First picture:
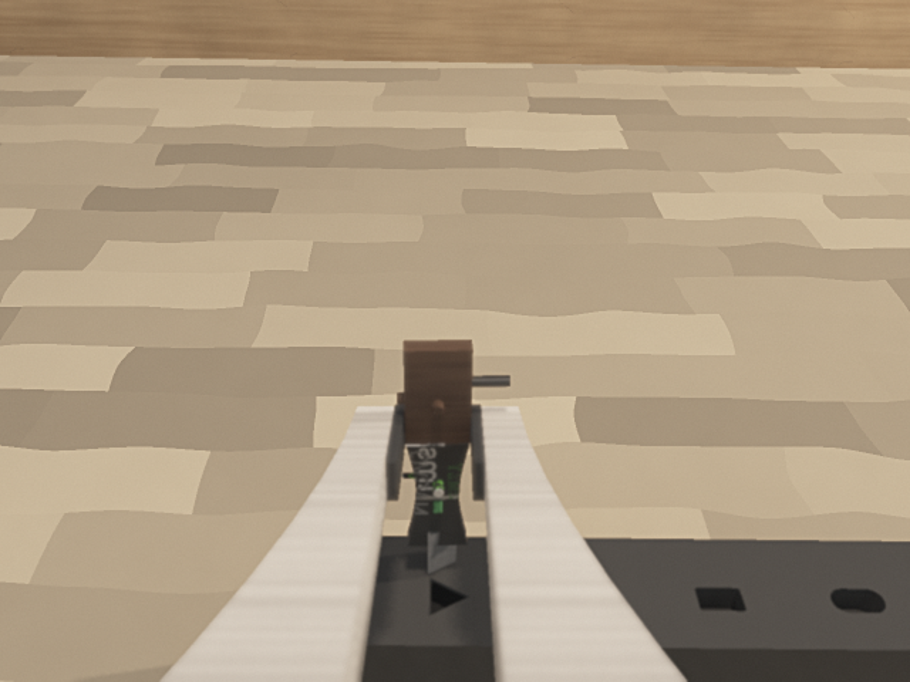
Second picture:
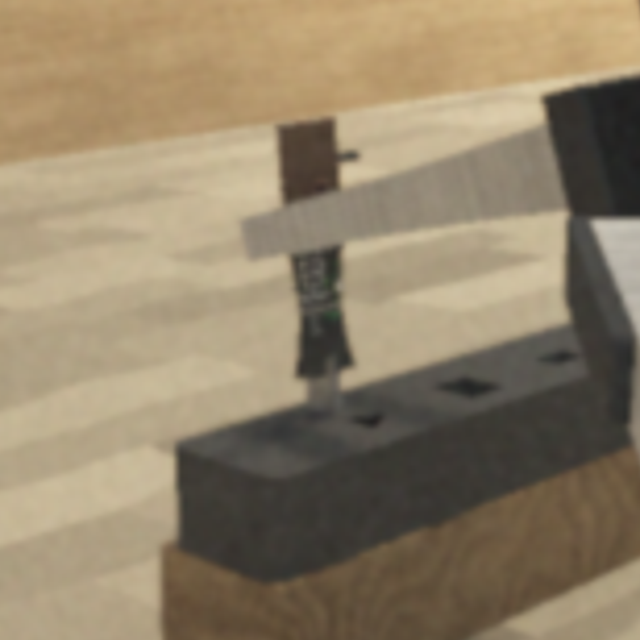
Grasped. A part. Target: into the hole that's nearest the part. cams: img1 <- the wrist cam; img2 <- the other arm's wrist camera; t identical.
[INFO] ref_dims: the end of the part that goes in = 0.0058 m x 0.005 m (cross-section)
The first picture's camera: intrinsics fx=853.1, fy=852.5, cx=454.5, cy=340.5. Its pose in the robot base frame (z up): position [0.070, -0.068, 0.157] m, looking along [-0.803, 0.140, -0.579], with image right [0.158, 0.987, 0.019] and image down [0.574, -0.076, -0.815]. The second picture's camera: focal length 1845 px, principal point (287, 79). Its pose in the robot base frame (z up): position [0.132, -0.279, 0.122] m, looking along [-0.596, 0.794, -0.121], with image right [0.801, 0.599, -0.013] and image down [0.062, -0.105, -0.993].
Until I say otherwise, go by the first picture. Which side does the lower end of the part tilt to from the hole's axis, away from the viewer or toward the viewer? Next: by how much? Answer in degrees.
5.0 deg toward
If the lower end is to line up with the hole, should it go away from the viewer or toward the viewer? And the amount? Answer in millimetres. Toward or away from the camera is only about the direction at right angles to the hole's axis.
7.2 mm toward
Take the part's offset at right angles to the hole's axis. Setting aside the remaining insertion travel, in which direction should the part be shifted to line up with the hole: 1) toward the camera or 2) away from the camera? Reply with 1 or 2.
1
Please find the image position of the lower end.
(437, 562)
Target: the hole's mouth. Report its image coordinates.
(442, 596)
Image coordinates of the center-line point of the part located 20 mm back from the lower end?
(437, 474)
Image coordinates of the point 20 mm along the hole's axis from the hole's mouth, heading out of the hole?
(444, 515)
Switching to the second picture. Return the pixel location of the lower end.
(328, 409)
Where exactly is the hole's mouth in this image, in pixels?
(366, 420)
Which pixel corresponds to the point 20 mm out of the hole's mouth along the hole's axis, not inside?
(365, 292)
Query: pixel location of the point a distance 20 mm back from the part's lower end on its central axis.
(318, 282)
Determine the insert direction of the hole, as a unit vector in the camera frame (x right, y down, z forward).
[0.01, 0.99, 0.12]
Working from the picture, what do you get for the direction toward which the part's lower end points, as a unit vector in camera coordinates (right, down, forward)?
[0.08, 0.99, 0.06]
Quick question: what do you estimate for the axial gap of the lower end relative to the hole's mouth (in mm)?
0.4
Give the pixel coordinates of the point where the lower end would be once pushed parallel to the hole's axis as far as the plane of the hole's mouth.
(328, 411)
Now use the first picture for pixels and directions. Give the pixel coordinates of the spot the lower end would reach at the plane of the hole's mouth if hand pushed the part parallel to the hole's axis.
(437, 563)
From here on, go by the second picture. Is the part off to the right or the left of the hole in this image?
The left
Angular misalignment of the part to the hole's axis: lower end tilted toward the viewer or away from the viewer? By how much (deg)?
3.2 deg toward
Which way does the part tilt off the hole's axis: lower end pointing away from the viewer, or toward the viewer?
toward
